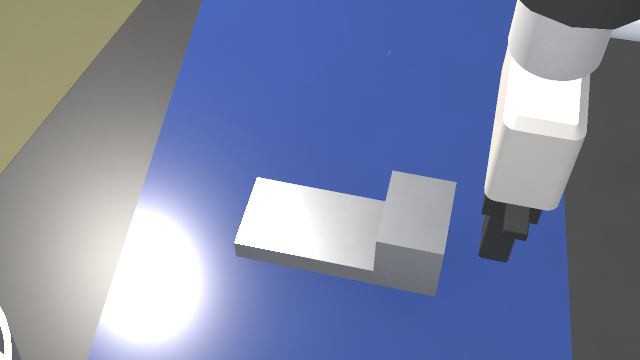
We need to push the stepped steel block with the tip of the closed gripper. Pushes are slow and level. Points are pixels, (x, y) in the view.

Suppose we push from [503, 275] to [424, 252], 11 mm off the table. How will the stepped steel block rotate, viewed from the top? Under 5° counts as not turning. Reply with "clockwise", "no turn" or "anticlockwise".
no turn
